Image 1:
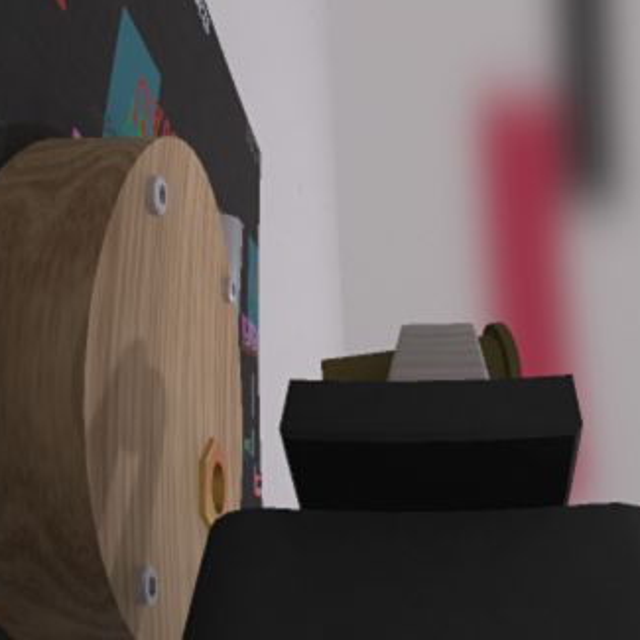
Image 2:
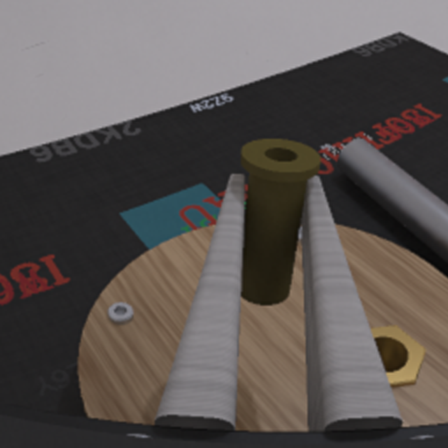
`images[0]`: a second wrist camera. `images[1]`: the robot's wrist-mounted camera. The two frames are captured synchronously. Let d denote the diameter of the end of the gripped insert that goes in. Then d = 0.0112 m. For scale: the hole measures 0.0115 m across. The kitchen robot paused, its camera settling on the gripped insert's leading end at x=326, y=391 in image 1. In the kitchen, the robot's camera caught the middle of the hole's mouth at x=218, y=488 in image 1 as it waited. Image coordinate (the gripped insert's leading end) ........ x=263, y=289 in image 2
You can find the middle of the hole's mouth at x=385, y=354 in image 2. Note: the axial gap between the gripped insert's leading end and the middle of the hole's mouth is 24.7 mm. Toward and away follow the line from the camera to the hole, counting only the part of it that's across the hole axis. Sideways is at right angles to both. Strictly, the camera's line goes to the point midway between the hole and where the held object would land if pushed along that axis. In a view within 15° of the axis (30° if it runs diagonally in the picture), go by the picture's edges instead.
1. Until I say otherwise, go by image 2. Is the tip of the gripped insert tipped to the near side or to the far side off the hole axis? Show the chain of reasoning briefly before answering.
Tip at x=263, y=289
30 mm back along its center line: x=279, y=165
If it were straight, that would be at x=272, y=180
The difference has a component of 18.6 px to the far side
At about 3.24 px/mm, that's 18.6 / 3.24 = 5.7 mm
Its rear end leans asin(5.7 / 30) = 11° that way, so its tip points to the near side
So: near side
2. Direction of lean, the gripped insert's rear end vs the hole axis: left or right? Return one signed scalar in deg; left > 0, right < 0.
0
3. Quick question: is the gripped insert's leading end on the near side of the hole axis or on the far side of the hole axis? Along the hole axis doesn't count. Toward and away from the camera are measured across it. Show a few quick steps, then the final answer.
Image 2: tip at x=263, y=289, hole at x=385, y=354
Image 1: tip at x=326, y=391, hole at x=218, y=488
Let g be the gap along the axis, d the offset away from image 2's camera, and s the offset to the right in image 2
s ≈ -29.5 mm
In image 2 it looks 6.4 mm out along the axis: 0.62 g + 0.77 d + 0.11 s = 6.4
In image 1 it looks 18.4 mm out along the axis: 0.97 g + 0.17 d + 0.15 s = 18.4
Solving: g = 24.8 mm, d = -7.5 mm
So: near side
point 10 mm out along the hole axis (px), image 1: x=267, y=489
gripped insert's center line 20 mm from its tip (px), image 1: x=439, y=374
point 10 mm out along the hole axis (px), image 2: x=392, y=329
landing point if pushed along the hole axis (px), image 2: x=256, y=356
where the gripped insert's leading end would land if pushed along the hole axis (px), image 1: x=185, y=390
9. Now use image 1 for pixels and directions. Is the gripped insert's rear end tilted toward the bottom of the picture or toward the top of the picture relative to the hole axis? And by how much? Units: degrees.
7 degrees up
